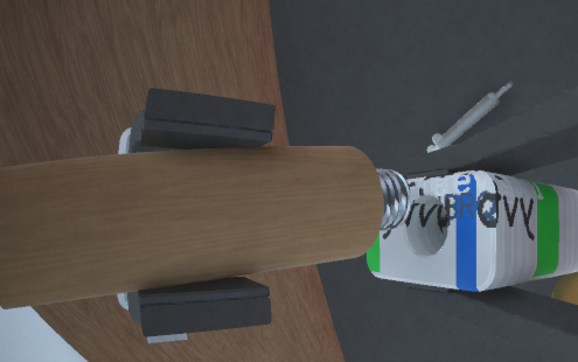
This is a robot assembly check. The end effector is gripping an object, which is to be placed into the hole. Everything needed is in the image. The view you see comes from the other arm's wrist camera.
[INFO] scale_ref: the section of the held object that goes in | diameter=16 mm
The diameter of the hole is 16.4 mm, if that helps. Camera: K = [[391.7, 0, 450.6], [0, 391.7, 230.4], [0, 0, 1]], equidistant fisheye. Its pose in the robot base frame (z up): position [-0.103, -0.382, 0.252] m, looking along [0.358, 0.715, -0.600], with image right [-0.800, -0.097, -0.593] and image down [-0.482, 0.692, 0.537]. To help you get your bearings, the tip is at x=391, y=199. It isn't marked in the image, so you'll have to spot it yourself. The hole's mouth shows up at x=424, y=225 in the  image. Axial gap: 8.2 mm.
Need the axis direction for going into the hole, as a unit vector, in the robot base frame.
[-0.28, 0.46, -0.84]
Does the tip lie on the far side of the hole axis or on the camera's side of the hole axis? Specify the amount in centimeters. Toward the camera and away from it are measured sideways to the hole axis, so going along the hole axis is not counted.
0.44 cm to the far side
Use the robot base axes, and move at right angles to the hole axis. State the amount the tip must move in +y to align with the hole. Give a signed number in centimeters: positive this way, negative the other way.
0.25
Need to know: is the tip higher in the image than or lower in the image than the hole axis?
Higher
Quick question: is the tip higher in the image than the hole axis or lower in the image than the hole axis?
Higher
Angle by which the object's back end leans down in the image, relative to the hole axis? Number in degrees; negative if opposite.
6
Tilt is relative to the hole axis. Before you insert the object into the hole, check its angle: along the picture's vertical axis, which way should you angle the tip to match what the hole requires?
Down
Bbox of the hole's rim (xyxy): [404, 194, 446, 255]
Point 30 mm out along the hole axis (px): x=325, y=224
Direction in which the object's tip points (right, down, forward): [0.60, -0.11, 0.80]
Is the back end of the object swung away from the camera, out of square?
No
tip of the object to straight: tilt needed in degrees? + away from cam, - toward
-7°
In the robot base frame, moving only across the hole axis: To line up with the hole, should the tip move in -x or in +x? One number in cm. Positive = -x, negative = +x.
0.66
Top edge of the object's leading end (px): x=390, y=171
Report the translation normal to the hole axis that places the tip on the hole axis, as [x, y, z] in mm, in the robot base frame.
[-6.6, 2.5, 3.6]
